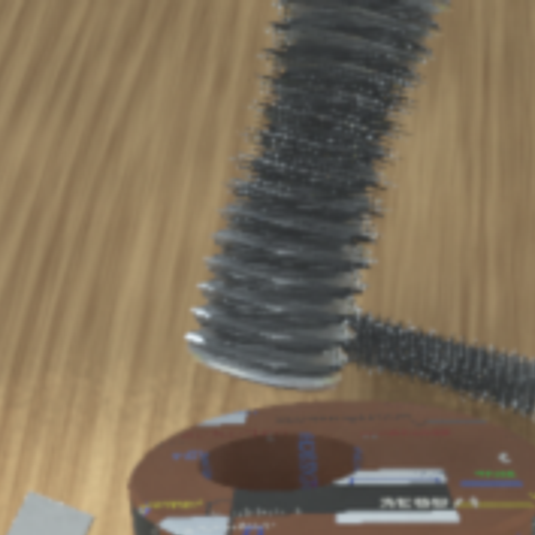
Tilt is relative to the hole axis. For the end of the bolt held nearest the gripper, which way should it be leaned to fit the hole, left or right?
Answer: left
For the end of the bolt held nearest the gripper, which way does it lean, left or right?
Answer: right
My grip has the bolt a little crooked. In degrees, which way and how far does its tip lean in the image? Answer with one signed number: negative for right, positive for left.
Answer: 16°
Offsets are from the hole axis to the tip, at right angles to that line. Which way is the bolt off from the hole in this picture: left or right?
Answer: left
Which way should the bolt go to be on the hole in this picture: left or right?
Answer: right
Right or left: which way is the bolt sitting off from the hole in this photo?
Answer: left
